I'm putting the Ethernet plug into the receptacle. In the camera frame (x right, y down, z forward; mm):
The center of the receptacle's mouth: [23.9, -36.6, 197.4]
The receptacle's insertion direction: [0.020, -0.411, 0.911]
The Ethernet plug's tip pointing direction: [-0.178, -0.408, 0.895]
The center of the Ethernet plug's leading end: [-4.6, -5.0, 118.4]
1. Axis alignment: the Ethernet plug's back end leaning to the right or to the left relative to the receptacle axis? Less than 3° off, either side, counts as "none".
right
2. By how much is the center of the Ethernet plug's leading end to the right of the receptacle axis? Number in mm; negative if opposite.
-26.7
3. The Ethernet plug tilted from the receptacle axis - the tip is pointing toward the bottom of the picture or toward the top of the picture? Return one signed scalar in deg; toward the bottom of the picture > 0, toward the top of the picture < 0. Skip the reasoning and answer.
0
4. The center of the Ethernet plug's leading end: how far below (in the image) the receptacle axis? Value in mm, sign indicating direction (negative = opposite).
-3.7
